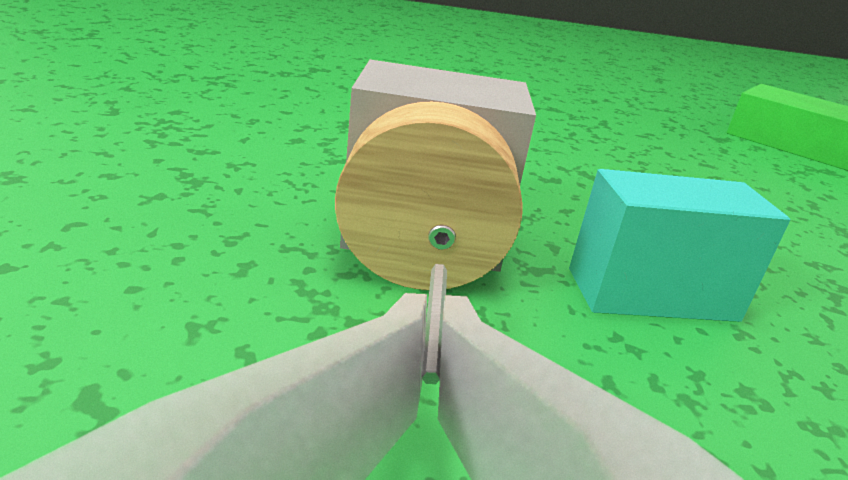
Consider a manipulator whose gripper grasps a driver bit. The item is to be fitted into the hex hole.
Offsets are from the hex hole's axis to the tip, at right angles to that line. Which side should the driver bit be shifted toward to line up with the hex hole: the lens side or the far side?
the far side
